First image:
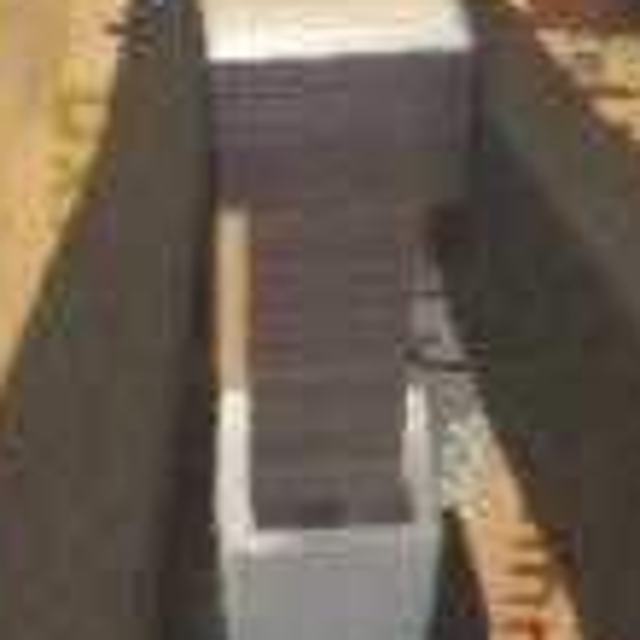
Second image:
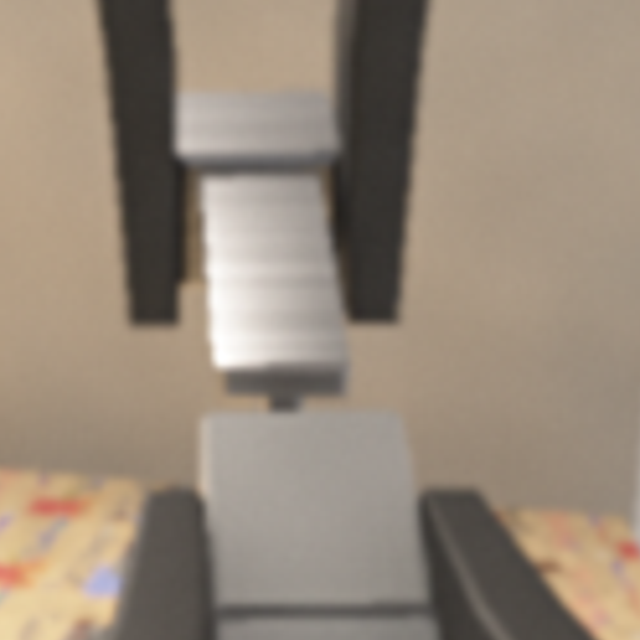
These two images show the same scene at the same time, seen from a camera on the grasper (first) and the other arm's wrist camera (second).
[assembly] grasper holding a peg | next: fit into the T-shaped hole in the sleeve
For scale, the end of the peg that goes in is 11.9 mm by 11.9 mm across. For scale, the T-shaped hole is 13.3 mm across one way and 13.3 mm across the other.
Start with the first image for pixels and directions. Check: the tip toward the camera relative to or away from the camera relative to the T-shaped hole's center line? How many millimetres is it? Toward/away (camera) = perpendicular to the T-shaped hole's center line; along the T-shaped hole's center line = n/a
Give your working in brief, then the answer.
The first image: tip at (318, 446), T-shaped hole at (327, 466)
The second image: tip at (282, 419), T-shaped hole at (299, 489)
Let g be the gap along the axis, d the offset away from the first image's camera, and s the offset to the right in the first image
s ≈ -0.8 mm
In the first image it looks 1.6 mm out along the axis: 0.64 g + 0.77 d = 1.6
In the second image it looks 6.5 mm out along the axis: 0.64 g - 0.77 d = 6.5
Solving: g = 6.3 mm, d = -3.2 mm
So: 3.2 mm toward
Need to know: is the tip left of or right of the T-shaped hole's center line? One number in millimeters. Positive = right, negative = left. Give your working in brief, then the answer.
Tip at (318, 446), T-shaped hole at (327, 466)
Gap along the axis ≈ 6.3 mm
Pushed straight in, it lands at (316, 495)
Its miss has a component of 9.8 px left
Scale that way ≈ 12.0 px/mm
Offset = 9.8 / 12.0 = 0.8 mm
So: -0.8
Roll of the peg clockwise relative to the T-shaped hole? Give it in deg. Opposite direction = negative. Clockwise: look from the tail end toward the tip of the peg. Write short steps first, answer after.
Across its tip, its midline runs from (252, 449) to (385, 442)
Matched to the T-shaped hole, that would run from (252, 449) to (385, 442)
So it's rolled about 0°
So: 0
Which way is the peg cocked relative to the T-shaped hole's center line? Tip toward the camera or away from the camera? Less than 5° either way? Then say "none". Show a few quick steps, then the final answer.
If it were straight, the peg would be seen about 40° from end-on
It's seen about 40° from end-on
Its tail end leans 40 - 40 = 0°
So: none
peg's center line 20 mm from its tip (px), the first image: (324, 272)
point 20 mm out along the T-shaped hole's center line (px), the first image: (337, 302)
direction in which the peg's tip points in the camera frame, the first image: [0.05, 0.81, 0.59]
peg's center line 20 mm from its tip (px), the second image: (267, 296)
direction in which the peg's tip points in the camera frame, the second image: [0.00, 0.62, -0.78]
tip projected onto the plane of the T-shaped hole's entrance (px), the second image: (286, 463)
